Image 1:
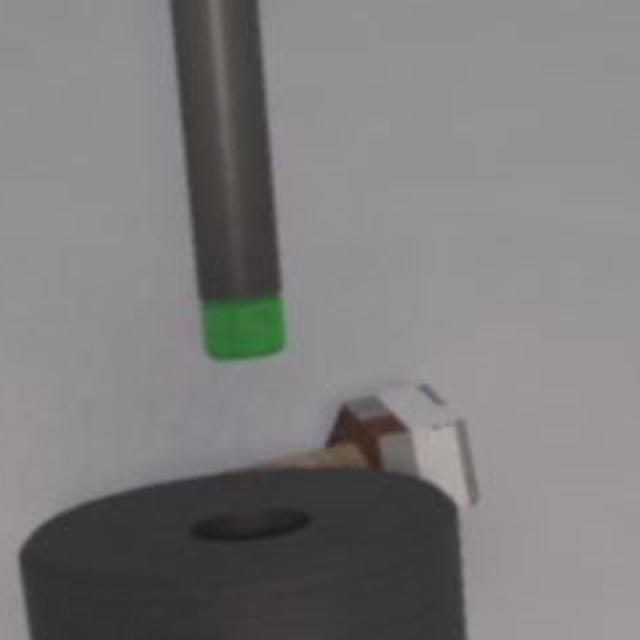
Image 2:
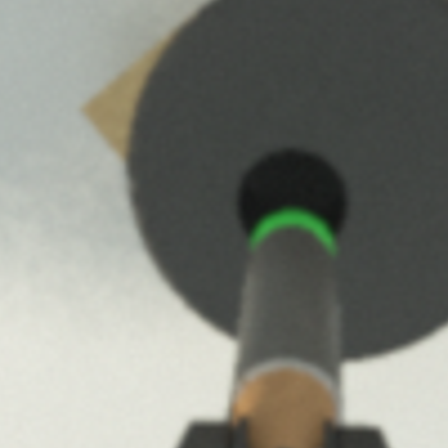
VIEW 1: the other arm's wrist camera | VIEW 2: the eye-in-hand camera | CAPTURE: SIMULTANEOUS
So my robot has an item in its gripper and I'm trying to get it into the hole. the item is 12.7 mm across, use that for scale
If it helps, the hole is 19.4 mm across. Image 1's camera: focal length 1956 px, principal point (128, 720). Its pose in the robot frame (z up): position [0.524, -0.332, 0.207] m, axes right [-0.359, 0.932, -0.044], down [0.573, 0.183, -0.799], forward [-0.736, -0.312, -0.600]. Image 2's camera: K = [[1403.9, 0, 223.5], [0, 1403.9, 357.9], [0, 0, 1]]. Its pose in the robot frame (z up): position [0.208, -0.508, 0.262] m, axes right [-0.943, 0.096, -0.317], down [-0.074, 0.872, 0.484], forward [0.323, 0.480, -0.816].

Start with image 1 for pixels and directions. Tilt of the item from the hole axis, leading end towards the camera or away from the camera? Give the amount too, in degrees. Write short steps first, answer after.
If it were straight, the item would be seen about 81° from end-on
It's seen about 82° from end-on
Its back end leans 82 - 81 = 1° away from the camera, so its leading end points towards the camera
So: towards, 1°

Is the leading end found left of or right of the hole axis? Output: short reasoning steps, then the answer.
Leading end at (245, 354), hole at (250, 525)
Gap along the axis ≈ 26.2 mm
Pushed straight in, it lands at (262, 523)
Its miss has a component of 12.2 px right
Scale that way ≈ 6.47 px/mm
Offset = 12.2 / 6.47 = 1.9 mm
So: right

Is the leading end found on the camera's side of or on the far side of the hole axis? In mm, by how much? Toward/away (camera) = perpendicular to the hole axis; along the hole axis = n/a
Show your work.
Image 1: leading end at (245, 354), hole at (250, 525)
Image 2: leading end at (291, 251), hole at (292, 204)
Let g be the gap along the axis, d the offset away from image 1's camera, and s the offset to the right in image 1
s ≈ 1.9 mm
In image 1 it looks 25.4 mm out along the axis: 0.97 g + 0.24 d = 25.4
In image 2 it looks 1.0 mm across the axis (right is positive): 0.86 d + 0.52 s = 1.0
Solving: g = 26.2 mm, d = 0.0 mm
So: 0.0 mm
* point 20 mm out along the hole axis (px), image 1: (237, 397)
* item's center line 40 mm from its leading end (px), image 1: (220, 76)
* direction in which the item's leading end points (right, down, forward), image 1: [0.11, 0.95, 0.31]
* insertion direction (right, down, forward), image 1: [0.12, 0.94, 0.32]
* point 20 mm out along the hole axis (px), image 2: (288, 231)
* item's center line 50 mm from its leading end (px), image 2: (288, 353)
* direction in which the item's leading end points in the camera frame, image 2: [0.06, -0.32, 0.95]
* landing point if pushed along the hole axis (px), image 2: (296, 214)

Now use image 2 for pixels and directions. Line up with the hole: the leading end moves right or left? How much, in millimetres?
left, 0.8 mm

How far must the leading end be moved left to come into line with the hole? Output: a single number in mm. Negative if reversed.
0.8
